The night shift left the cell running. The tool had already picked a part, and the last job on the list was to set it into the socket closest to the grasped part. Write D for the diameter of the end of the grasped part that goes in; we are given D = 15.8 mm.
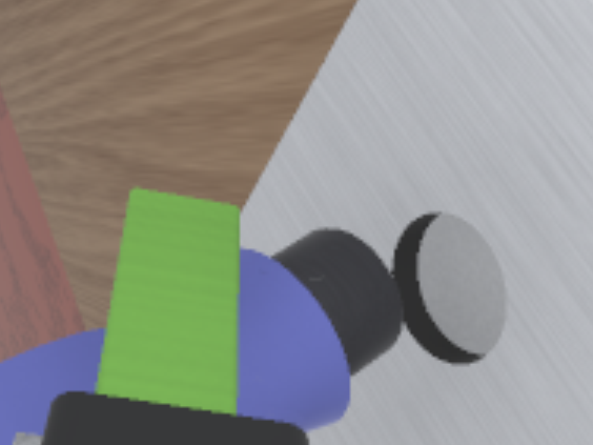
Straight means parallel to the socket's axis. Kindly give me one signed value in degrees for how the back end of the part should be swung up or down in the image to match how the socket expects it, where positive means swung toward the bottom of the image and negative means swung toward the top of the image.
-14°
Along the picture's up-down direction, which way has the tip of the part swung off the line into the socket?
Upward
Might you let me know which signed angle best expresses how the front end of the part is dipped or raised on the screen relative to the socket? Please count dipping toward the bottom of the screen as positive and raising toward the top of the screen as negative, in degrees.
-14°
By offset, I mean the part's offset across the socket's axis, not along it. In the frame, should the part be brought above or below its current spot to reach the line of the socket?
Below
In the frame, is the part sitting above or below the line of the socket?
Above
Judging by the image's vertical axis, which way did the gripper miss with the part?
Up
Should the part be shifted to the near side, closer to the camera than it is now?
Yes
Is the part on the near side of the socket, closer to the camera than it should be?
No
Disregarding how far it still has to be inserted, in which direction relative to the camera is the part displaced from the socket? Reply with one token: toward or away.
away
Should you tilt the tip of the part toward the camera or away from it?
away
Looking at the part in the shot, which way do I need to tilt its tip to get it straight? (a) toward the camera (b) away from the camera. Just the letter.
b
